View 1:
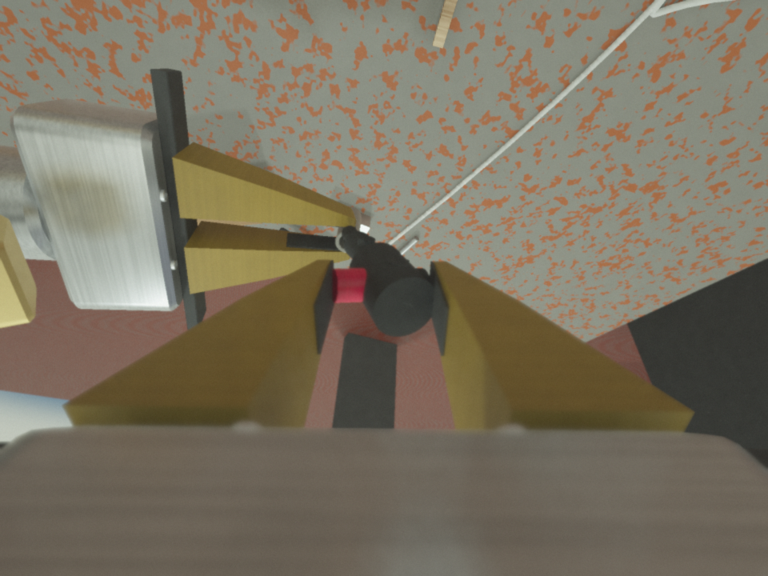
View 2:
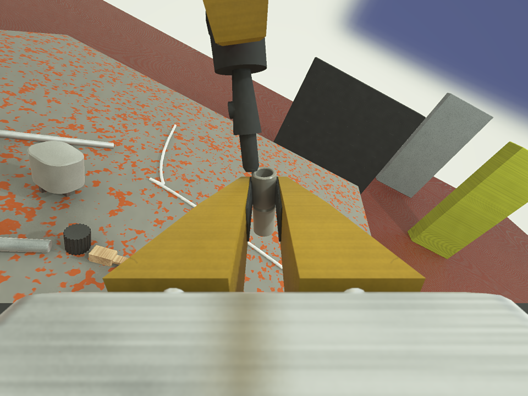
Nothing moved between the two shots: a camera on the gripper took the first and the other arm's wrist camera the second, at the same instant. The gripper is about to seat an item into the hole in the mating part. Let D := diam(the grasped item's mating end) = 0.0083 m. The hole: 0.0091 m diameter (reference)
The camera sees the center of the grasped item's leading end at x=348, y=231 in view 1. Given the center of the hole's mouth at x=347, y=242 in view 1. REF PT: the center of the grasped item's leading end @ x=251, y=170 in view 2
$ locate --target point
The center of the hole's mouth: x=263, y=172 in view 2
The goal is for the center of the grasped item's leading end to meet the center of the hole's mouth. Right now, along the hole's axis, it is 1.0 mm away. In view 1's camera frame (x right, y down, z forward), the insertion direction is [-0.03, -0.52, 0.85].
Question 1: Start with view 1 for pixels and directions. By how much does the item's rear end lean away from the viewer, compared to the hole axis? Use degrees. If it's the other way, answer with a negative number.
-5
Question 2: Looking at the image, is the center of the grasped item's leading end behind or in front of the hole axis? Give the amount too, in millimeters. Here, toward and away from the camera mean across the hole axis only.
In front, 6.4 mm
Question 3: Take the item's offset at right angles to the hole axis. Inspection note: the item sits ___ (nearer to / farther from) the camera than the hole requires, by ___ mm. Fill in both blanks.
Nearer to, 6.4 mm
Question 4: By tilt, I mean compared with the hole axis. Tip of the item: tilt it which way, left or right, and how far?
17° to the right
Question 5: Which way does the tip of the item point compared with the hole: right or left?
Left
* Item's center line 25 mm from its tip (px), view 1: x=361, y=249
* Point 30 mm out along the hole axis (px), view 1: x=343, y=268
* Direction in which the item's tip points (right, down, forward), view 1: [-0.34, -0.47, 0.82]
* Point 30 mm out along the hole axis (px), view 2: x=263, y=112
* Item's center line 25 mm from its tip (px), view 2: x=246, y=119
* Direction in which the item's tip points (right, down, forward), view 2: [0.08, 0.94, 0.32]
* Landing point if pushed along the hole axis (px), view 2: x=251, y=172
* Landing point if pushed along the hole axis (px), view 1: x=348, y=231
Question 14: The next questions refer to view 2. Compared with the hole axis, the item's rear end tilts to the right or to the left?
Left
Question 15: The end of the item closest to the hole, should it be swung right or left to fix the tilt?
It should be swung left.
